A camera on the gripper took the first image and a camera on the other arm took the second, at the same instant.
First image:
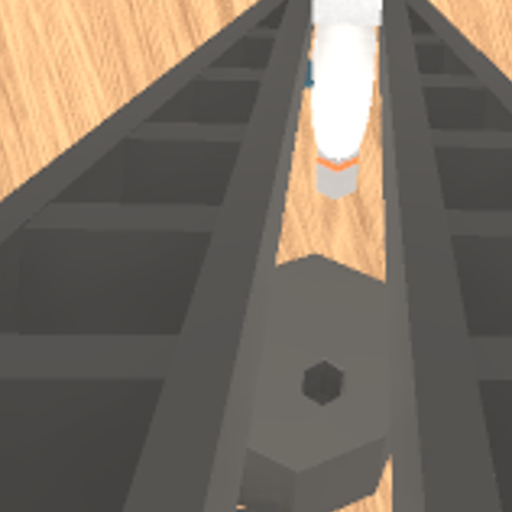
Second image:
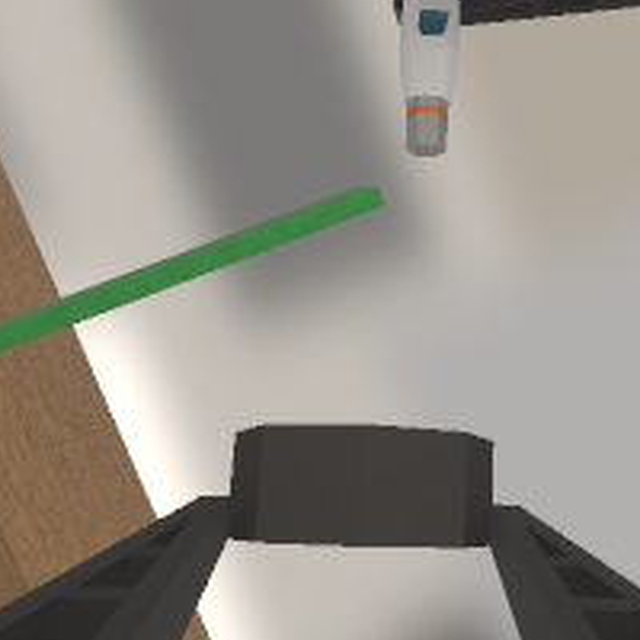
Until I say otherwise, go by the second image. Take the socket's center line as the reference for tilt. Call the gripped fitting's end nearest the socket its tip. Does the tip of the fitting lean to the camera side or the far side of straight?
It leans to the far side, by 3°.
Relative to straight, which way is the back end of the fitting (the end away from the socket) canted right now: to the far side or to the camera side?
Camera side
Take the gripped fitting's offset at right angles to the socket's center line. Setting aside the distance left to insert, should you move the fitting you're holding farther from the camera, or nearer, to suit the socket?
Farther
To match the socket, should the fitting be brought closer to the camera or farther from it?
Farther
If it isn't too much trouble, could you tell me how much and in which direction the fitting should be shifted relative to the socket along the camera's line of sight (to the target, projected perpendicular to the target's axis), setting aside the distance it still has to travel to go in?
2 mm away from the camera
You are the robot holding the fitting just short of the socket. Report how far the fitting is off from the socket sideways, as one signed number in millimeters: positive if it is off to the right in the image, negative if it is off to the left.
+2 mm
